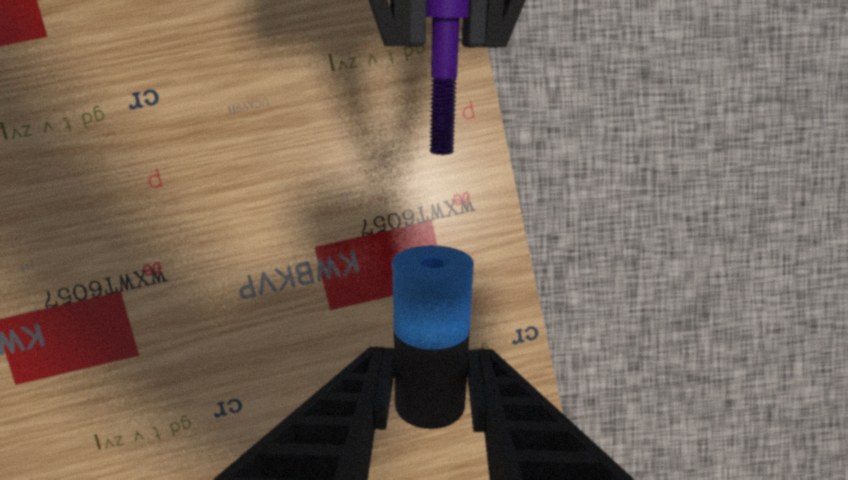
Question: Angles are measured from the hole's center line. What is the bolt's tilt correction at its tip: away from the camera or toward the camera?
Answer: The tip needs 3° toward the camera.
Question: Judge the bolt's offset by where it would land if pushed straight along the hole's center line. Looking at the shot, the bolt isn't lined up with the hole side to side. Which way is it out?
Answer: Right
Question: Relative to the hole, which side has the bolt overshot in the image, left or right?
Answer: Right
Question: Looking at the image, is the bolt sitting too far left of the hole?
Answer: No
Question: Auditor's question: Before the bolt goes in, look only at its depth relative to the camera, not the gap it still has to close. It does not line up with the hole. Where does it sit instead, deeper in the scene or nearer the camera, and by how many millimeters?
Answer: Nearer the camera, 6.3 mm
